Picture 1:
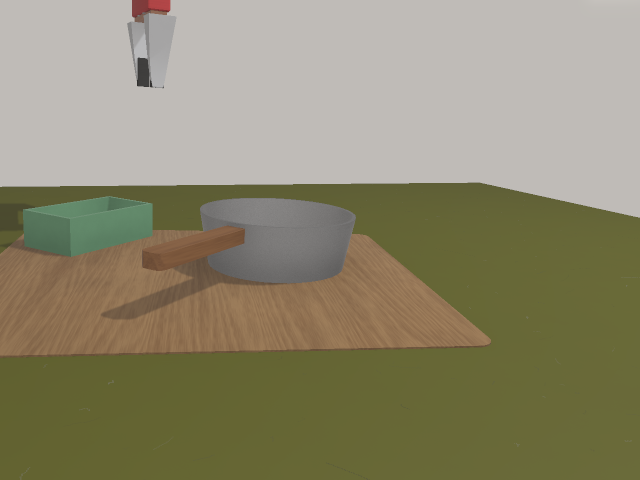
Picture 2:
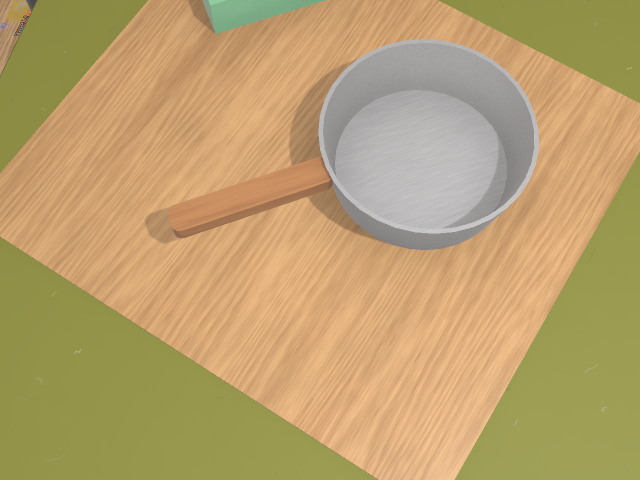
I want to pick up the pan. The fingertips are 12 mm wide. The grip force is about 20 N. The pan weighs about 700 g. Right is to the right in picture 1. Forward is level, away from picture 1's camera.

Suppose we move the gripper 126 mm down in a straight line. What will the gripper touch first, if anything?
Nothing
